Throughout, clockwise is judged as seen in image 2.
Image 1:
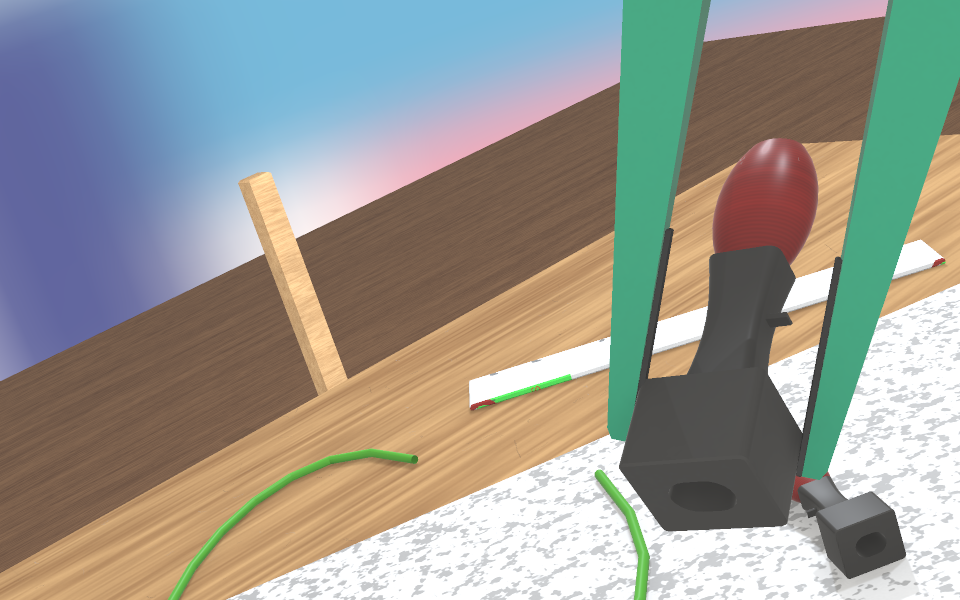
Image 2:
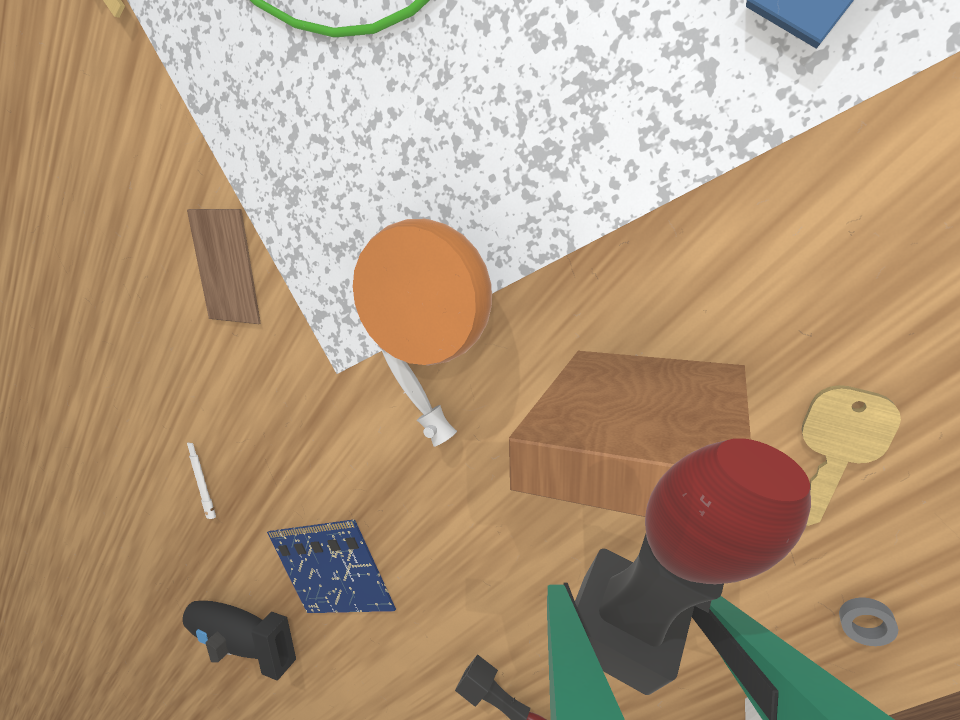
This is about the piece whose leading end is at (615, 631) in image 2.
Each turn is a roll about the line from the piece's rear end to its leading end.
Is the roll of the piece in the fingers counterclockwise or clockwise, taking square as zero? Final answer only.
Clockwise
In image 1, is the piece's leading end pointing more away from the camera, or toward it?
Toward
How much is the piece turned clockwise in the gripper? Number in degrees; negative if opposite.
28
